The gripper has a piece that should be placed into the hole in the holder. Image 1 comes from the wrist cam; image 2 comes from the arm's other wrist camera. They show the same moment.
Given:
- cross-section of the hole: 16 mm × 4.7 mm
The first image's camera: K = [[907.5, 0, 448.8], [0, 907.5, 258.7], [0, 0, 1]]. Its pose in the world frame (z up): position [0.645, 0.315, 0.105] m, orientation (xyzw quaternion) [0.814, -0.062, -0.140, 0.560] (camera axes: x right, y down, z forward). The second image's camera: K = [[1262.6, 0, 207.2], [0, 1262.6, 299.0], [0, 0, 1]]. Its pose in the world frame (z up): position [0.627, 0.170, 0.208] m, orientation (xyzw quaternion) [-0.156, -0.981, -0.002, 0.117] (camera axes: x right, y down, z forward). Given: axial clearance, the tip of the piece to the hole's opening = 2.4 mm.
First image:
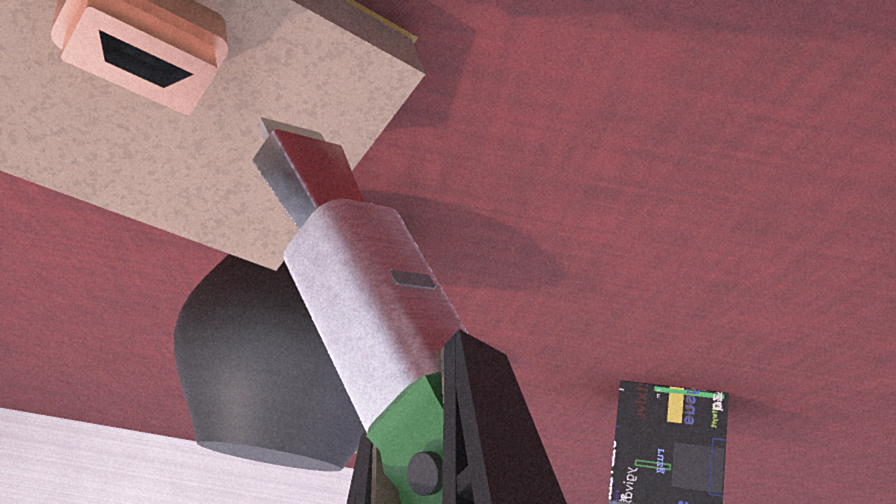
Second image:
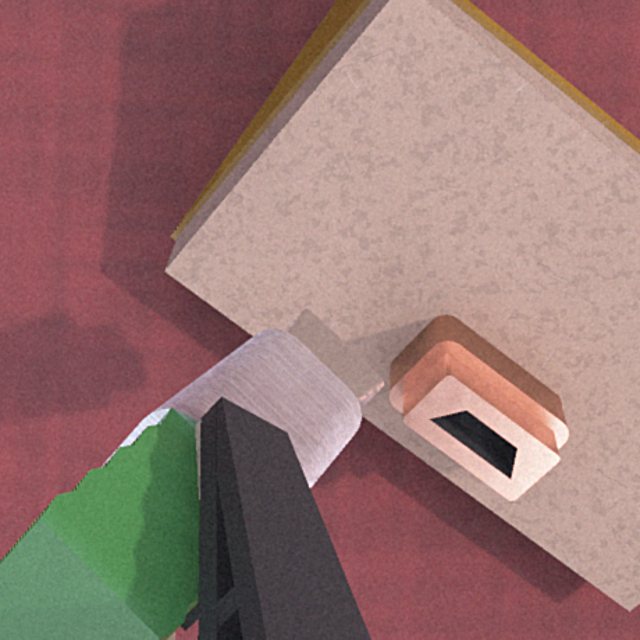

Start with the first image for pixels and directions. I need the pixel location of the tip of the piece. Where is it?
[286, 131]

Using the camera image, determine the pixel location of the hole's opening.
[141, 63]

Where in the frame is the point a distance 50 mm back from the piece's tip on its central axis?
[408, 362]

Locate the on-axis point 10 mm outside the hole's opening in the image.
[139, 97]

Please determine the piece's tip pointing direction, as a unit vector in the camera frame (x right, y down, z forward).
[-0.45, -0.74, 0.50]

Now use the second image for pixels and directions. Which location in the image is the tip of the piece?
[339, 352]

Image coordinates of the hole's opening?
[481, 439]

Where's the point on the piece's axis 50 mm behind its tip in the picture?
[211, 475]

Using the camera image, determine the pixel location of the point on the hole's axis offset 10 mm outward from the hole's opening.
[485, 477]

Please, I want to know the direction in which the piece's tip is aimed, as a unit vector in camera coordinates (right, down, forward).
[0.37, -0.23, 0.90]

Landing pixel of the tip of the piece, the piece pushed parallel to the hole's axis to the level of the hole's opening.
[340, 344]

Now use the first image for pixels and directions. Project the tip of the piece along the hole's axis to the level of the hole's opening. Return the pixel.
[285, 123]

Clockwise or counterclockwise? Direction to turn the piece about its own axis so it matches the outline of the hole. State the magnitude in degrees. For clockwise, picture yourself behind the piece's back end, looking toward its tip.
0.0°

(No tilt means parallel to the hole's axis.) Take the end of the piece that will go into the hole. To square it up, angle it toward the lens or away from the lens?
Away from the lens

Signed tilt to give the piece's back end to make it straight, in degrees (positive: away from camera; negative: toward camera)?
-10.3°

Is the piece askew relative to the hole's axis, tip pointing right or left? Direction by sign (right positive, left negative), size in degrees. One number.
-15.2

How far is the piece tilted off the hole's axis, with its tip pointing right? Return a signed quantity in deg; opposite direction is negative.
-15.2

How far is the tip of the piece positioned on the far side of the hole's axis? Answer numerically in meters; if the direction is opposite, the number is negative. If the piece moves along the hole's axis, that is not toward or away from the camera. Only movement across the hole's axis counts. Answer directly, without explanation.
0.012

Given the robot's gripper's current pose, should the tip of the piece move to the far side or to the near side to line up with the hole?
near side

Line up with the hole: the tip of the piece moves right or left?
left
